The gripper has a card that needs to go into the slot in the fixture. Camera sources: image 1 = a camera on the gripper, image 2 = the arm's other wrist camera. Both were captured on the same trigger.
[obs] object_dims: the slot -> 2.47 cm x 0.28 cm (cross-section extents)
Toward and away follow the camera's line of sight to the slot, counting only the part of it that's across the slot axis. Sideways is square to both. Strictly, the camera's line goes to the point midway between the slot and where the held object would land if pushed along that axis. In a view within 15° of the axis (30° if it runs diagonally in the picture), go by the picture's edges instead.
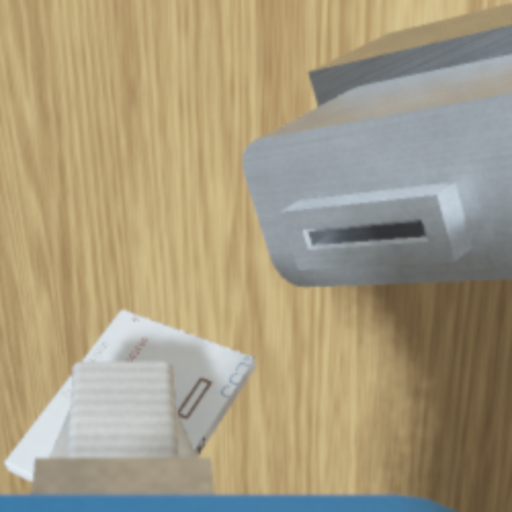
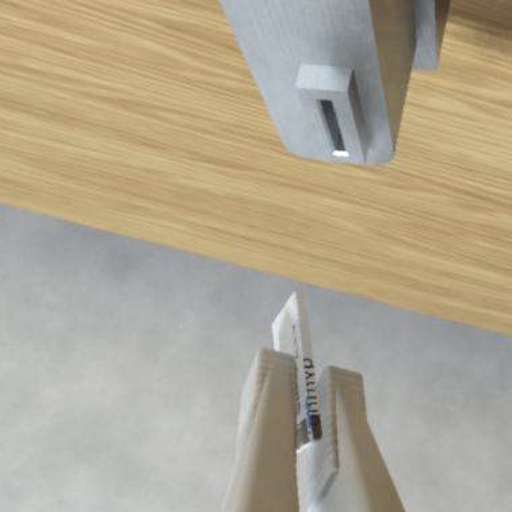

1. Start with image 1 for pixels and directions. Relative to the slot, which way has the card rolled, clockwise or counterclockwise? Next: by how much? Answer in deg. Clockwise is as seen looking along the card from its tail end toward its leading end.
Clockwise, 25.9°
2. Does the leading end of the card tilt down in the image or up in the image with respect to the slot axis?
Up
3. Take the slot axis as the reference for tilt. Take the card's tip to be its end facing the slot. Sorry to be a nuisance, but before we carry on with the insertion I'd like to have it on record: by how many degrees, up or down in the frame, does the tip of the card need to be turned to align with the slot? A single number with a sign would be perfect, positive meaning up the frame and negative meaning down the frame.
-17.8°
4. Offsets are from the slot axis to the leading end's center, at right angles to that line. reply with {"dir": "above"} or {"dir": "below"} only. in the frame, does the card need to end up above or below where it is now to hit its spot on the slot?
{"dir": "below"}
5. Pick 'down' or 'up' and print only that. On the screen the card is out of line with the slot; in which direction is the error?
up
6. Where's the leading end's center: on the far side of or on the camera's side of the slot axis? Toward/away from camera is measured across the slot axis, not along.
Far side
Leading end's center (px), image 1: (187, 336)
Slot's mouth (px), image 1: (362, 235)
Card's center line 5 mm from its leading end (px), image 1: (171, 359)
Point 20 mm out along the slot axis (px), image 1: (298, 279)
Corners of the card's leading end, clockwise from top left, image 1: (122, 308), (255, 357), (256, 365), (124, 317)
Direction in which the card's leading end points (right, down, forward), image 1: [0.53, -0.67, 0.51]
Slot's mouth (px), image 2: (332, 129)
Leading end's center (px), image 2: (287, 307)
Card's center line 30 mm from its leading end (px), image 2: (302, 438)
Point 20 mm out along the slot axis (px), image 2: (315, 203)
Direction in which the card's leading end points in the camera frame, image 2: [-0.11, -0.93, 0.35]
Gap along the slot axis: 45.7 mm
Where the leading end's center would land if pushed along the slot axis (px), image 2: (328, 133)
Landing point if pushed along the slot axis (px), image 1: (348, 228)
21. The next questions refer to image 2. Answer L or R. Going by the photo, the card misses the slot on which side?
L
